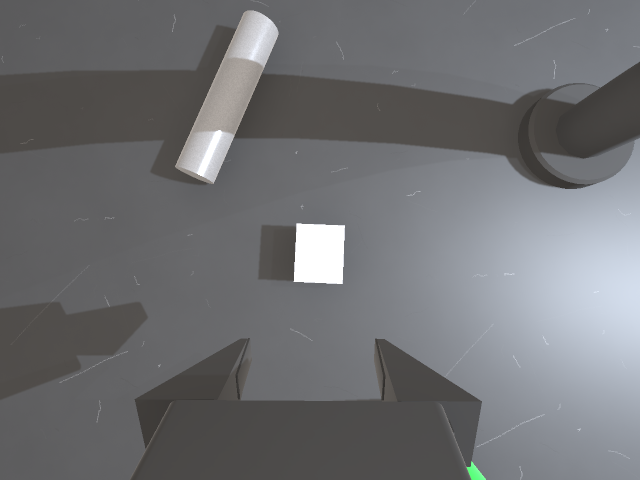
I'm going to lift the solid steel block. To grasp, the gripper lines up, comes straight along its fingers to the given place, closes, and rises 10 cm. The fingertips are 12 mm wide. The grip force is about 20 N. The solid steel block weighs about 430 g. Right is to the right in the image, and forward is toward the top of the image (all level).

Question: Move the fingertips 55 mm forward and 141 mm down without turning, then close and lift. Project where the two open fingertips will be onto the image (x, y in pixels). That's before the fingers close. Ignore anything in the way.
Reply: (285, 251) and (351, 251)

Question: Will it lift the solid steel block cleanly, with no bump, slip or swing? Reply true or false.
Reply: true

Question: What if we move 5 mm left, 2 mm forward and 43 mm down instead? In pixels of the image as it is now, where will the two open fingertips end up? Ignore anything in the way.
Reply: (257, 330) and (355, 331)

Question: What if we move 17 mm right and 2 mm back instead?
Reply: (287, 352) and (411, 353)

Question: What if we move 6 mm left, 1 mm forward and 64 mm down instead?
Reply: (262, 327) and (351, 328)

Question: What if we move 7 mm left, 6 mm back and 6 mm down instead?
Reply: (239, 359) and (358, 360)
